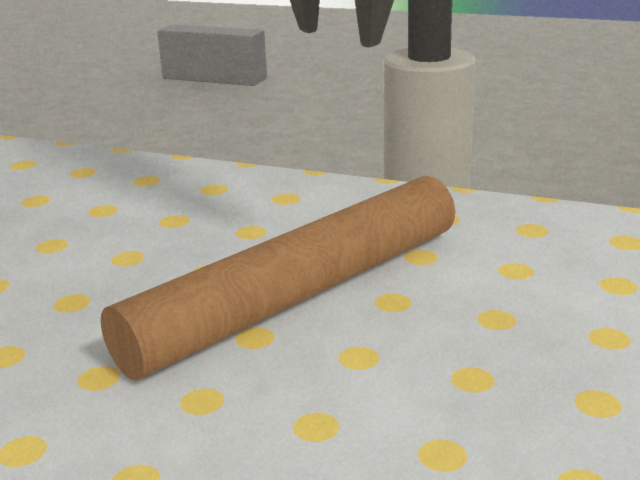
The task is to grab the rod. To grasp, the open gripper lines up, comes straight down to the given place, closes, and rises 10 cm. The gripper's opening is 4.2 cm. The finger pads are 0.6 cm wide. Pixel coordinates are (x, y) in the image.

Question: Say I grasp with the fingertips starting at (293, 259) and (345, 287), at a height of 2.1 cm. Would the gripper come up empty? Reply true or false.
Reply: true
